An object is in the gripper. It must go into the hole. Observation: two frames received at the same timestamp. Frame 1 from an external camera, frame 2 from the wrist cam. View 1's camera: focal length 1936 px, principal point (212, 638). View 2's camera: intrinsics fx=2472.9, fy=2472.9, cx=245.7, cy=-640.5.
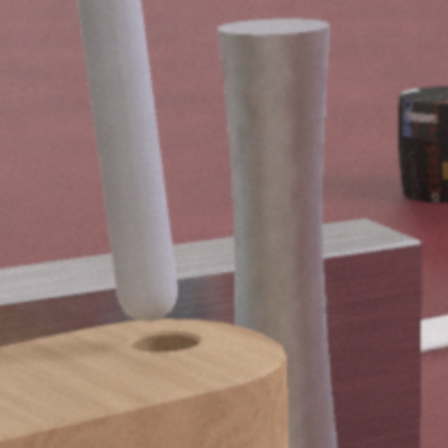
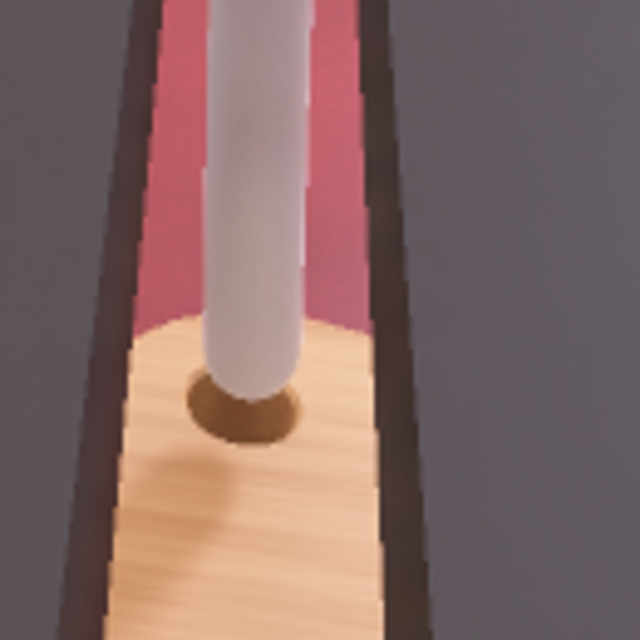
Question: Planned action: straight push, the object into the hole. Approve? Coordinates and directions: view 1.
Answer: No. Tilt the object's upper end 5 degrees right and 7 degrees to the near side, pivoting on its lower end. Move the object 0.13 cm right and 0.09 cm to the far side. Then slide it straight in.
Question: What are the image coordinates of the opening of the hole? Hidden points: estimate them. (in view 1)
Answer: (164, 341)
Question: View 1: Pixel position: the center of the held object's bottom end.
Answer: (151, 320)
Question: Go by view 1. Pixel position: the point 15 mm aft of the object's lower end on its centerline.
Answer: (131, 172)
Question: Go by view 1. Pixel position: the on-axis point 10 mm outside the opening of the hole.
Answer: (160, 245)
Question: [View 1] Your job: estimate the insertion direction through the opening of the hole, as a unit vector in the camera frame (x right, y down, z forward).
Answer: [0.04, 0.91, 0.42]
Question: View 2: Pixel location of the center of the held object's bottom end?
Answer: (250, 387)
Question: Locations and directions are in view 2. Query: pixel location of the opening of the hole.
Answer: (242, 402)
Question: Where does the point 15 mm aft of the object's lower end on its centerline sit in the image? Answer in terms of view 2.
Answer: (255, 182)
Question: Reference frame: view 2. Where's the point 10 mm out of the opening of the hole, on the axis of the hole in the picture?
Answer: (269, 271)
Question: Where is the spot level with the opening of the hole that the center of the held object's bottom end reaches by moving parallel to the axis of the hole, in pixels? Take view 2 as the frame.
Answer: (244, 420)
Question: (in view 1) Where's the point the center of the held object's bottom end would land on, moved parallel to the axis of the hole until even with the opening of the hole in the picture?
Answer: (152, 344)
